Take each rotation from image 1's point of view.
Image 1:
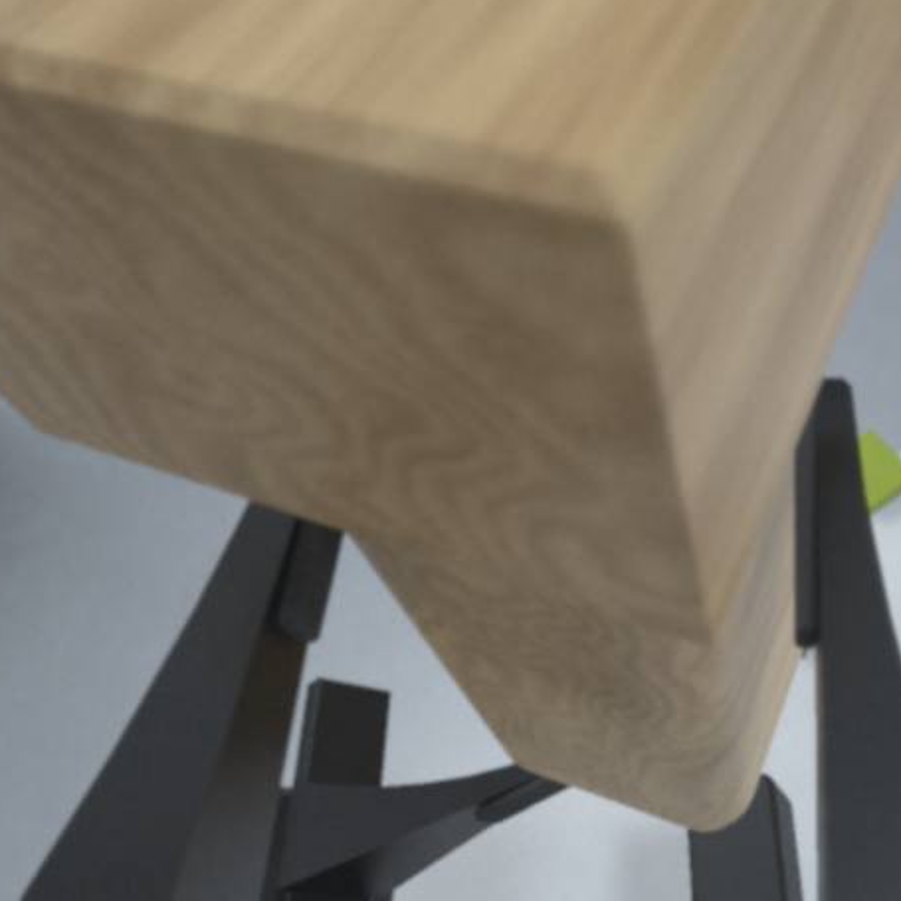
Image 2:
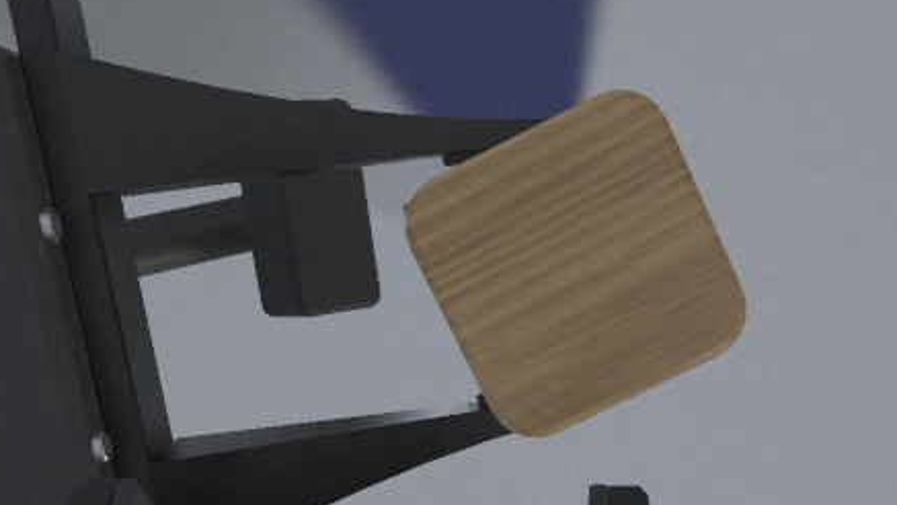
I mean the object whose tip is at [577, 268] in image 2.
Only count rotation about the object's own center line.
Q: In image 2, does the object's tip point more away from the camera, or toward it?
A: toward
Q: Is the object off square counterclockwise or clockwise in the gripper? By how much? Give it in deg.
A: 19 degrees clockwise
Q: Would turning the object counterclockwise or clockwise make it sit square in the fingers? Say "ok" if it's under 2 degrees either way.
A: counterclockwise
